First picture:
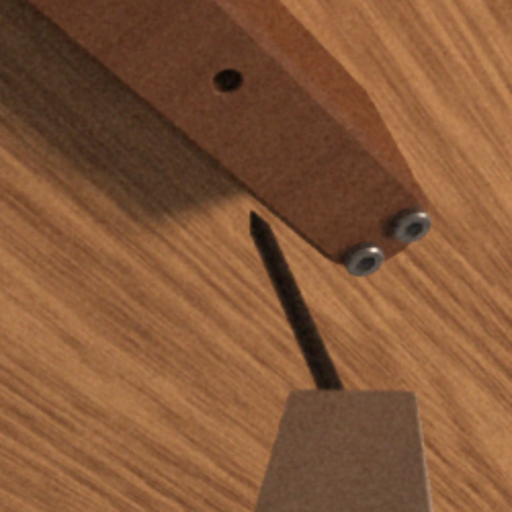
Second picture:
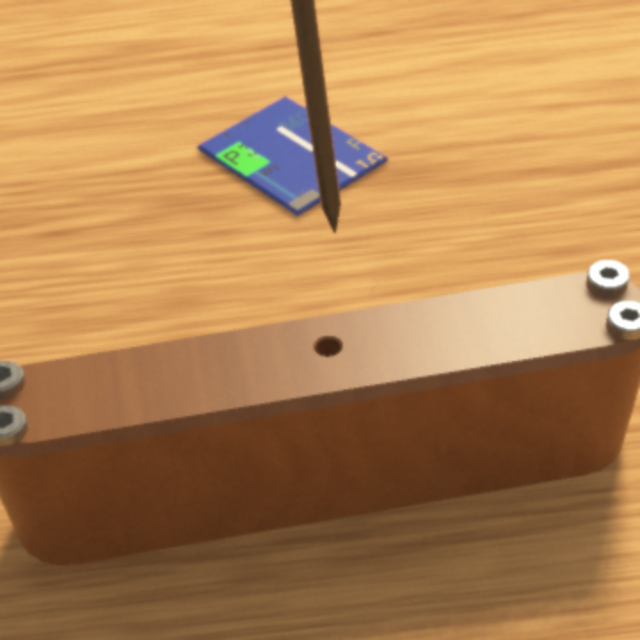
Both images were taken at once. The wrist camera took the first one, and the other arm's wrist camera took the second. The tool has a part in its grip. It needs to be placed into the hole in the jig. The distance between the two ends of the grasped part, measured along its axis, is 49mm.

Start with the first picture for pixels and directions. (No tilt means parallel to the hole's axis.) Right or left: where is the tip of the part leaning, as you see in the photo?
left
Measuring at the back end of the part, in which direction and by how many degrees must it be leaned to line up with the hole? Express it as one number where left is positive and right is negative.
+2°
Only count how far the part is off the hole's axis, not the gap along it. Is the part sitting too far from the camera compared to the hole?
Yes
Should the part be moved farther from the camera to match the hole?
No
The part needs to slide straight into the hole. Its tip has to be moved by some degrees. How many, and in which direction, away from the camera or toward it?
6 degrees, toward the camera.
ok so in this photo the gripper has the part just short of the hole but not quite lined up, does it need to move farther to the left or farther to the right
farther to the right
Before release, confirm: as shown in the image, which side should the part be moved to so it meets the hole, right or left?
Right
